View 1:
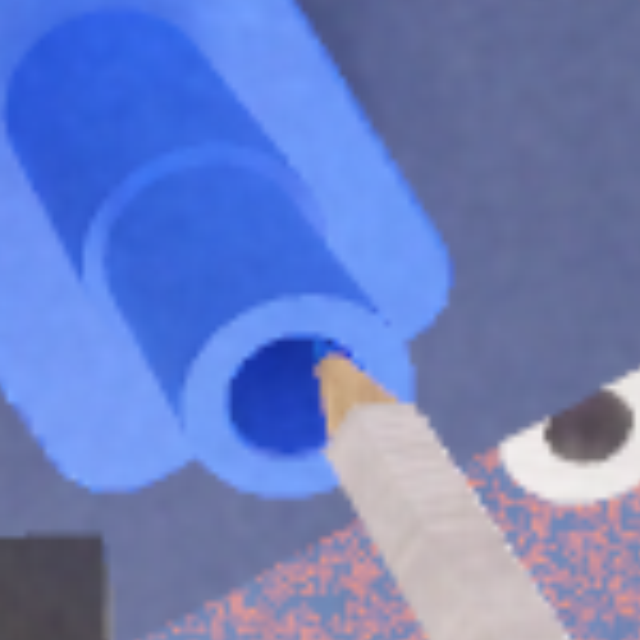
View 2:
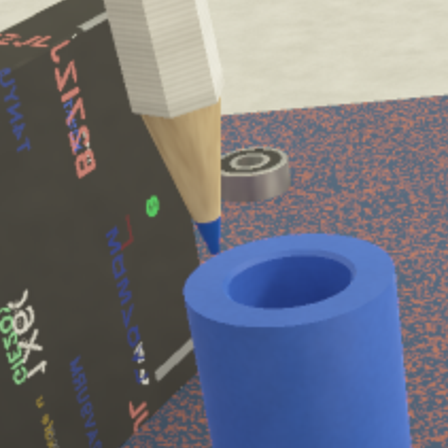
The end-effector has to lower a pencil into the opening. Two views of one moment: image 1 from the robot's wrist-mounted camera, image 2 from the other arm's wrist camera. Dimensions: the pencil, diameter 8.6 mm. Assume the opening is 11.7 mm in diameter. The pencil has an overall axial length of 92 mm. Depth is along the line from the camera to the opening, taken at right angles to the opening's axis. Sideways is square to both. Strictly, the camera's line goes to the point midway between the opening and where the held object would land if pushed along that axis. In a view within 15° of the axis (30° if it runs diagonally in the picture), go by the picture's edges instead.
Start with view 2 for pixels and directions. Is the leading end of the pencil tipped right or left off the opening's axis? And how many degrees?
3° right
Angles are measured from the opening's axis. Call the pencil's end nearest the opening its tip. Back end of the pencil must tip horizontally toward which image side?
Right
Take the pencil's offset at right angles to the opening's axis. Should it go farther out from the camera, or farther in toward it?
Farther in toward the camera, 2.2 mm.
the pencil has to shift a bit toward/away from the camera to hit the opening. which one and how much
toward, 2.2 mm
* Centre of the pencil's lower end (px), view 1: x=318, y=344
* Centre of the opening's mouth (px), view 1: x=297, y=397
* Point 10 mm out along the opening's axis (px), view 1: x=344, y=469
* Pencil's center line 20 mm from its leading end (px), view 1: x=405, y=486
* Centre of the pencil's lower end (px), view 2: x=215, y=252
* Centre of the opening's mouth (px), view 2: x=289, y=277
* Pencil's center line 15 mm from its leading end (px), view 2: x=179, y=98
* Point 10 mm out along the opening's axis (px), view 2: x=275, y=175
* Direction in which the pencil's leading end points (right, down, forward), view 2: [0.14, 0.77, 0.63]
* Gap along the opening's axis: 2.5 mm
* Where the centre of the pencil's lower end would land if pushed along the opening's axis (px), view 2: x=219, y=277
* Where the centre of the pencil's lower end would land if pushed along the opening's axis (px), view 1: x=307, y=328
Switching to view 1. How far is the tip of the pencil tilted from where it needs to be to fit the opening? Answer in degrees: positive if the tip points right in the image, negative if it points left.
+2°
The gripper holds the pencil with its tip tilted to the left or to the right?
The tip is tilted to the right.
